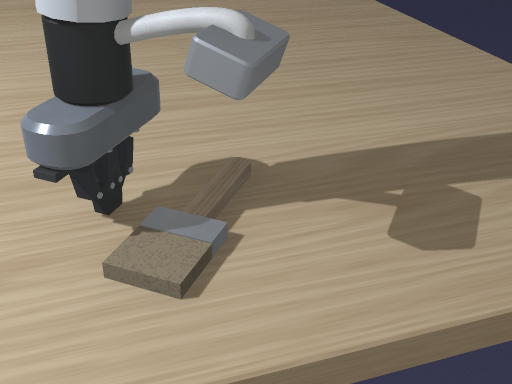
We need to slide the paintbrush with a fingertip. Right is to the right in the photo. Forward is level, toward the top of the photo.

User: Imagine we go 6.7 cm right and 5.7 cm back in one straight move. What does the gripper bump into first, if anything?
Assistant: The paintbrush
